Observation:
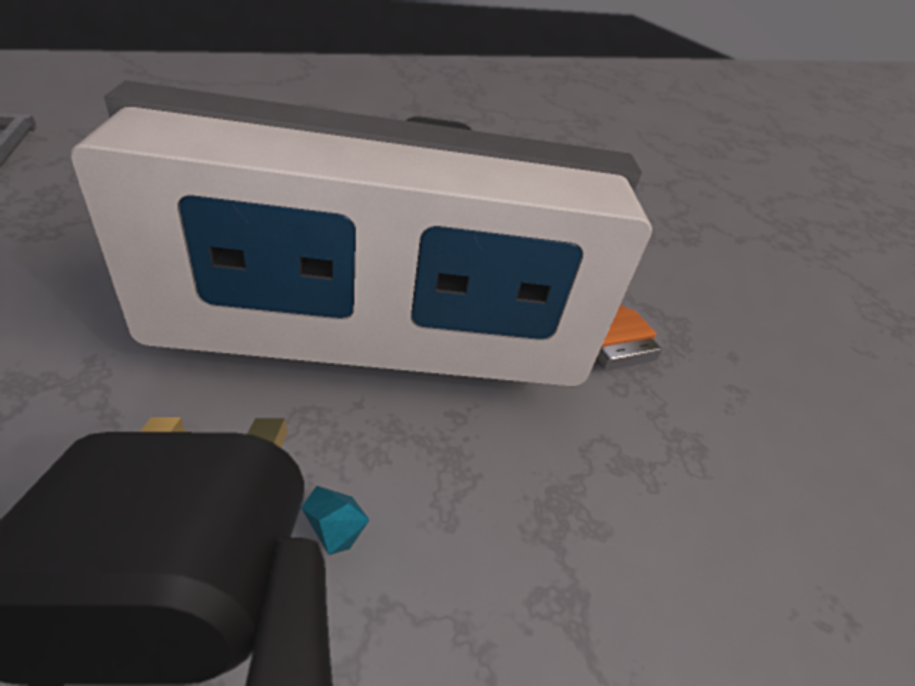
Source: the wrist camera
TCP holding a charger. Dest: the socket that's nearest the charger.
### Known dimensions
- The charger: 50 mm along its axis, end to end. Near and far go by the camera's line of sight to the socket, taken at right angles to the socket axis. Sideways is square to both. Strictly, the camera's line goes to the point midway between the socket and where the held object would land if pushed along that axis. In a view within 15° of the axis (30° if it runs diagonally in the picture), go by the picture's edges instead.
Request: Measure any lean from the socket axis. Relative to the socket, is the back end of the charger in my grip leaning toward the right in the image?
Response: No

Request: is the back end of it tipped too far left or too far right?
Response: left

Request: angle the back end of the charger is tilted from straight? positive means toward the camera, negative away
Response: +12°

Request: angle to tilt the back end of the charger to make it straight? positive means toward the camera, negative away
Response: -12°

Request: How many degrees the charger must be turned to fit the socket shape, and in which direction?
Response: 7° clockwise

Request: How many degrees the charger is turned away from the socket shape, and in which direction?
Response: 7° counterclockwise

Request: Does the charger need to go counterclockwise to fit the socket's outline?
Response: No

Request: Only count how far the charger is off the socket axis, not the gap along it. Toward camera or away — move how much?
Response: 13.7 mm toward the camera.

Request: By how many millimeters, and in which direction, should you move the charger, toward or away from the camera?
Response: 13.7 mm toward the camera
